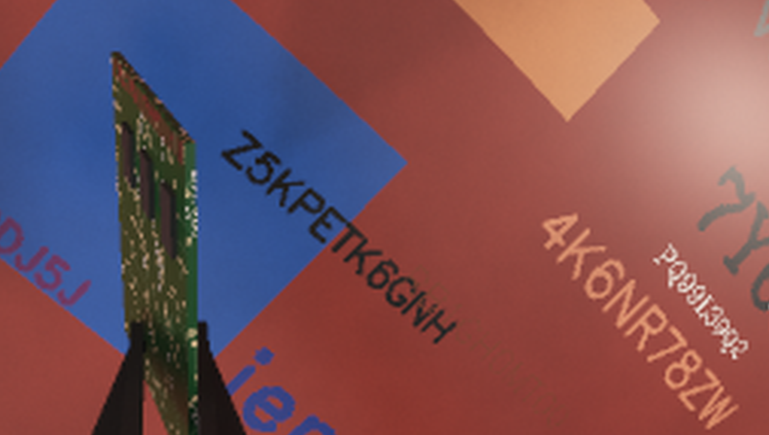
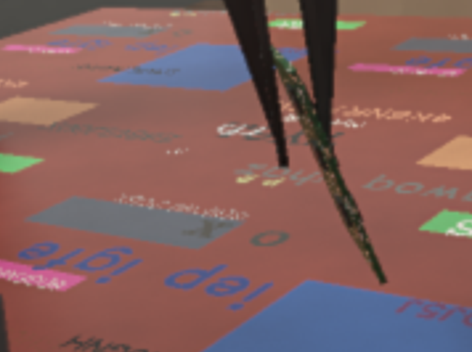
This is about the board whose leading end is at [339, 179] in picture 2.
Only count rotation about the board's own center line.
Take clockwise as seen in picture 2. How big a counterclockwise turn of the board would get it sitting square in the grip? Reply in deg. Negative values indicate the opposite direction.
-15
